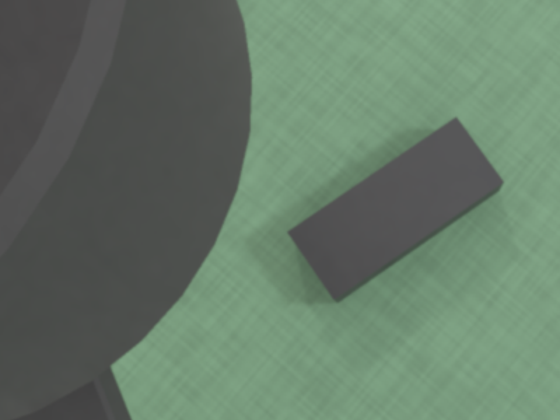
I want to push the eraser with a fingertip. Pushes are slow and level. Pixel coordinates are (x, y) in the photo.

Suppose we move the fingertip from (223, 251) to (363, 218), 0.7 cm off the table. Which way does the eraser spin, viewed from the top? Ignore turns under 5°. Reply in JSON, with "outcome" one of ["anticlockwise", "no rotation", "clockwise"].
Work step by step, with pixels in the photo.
In the photo, it goes mostly right.
The center of mass is at (396, 210).
The push's line passes through the center of mass.
Pushing right, through the center of mass, slides it with almost no turn.
Answer: {"outcome": "no rotation"}
